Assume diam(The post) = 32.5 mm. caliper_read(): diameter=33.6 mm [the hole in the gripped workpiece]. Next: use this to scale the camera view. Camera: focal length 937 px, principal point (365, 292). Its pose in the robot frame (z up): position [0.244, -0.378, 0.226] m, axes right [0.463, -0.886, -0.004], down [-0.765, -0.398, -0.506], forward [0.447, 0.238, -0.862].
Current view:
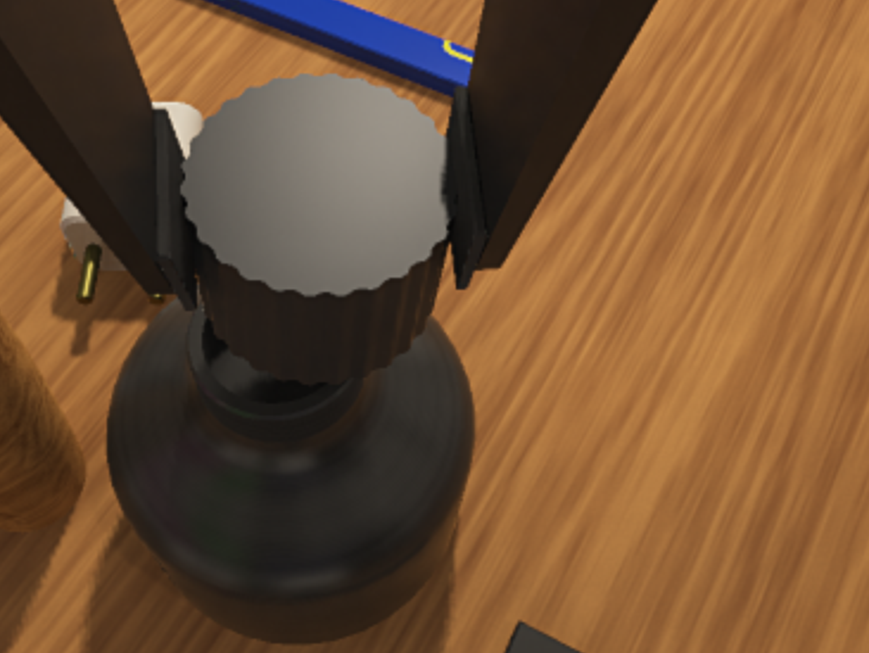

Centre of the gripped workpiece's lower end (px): (318, 277)
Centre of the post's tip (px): (276, 334)
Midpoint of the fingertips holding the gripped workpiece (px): (322, 233)
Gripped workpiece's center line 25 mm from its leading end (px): (321, 184)
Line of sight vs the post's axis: 28°
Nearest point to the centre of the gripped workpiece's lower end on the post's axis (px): (267, 284)
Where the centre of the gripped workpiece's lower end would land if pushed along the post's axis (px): (323, 328)
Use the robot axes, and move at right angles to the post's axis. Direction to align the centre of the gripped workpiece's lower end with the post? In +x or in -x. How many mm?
-x, 5.0 mm
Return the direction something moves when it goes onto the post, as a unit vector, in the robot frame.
[0.00, 0.00, -1.00]
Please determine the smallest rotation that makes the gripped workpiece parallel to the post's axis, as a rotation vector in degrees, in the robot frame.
[-3, -2, 0]
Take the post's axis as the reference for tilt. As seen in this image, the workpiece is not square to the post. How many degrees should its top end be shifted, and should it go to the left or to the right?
4 degrees, to the left
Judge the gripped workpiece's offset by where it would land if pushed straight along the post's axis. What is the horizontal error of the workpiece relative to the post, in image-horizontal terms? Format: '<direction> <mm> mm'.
right 8.5 mm
